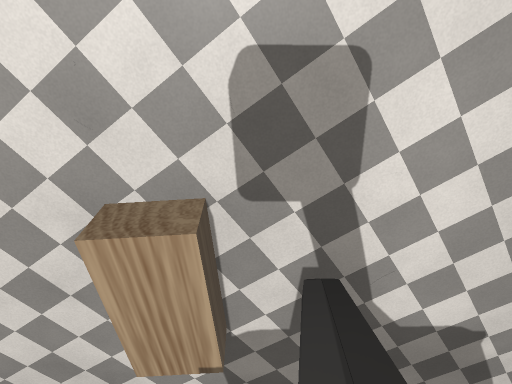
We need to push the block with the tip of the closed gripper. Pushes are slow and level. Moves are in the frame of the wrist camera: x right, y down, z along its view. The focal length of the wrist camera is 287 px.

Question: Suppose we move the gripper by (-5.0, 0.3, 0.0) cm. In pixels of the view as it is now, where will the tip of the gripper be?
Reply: (183, 293)

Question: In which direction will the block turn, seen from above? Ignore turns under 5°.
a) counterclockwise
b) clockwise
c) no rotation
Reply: c
